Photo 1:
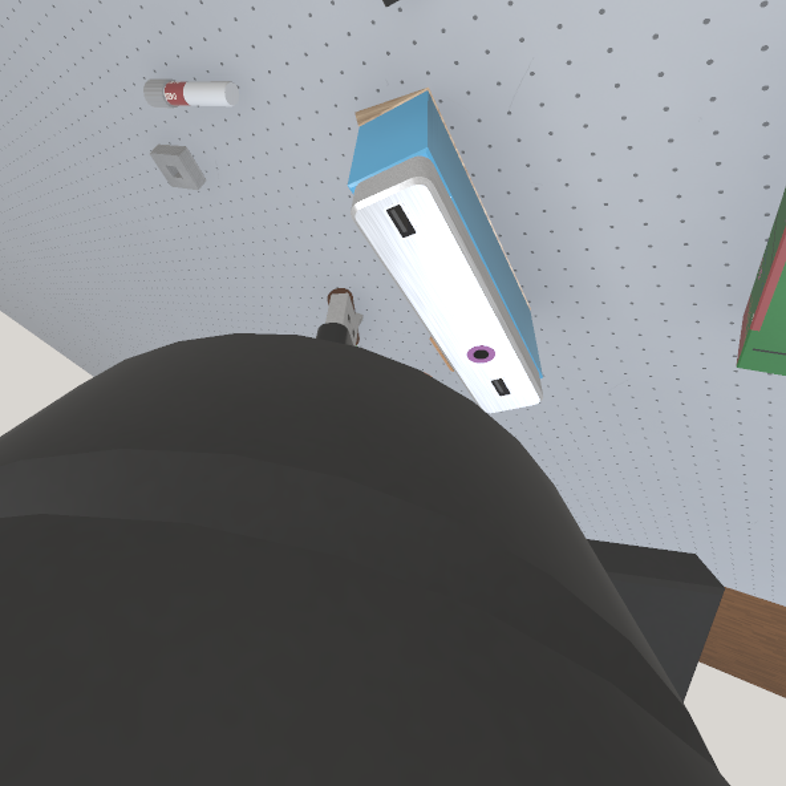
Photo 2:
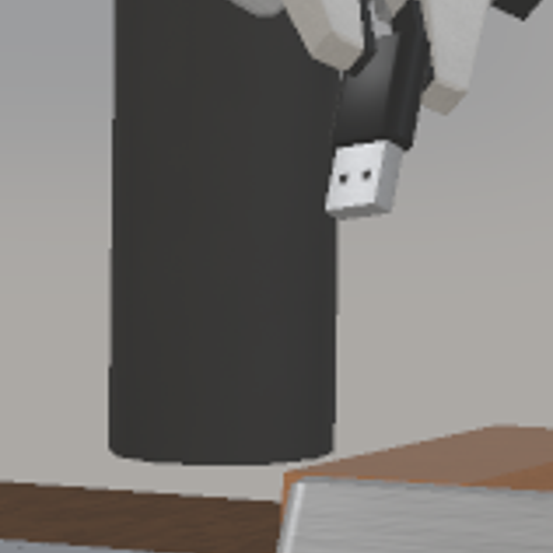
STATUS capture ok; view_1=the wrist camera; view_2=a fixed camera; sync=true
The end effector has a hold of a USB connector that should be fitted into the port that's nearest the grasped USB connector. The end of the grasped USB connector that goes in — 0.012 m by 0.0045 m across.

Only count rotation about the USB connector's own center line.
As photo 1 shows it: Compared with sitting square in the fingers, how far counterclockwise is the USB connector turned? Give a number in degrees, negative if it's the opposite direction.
+16.1
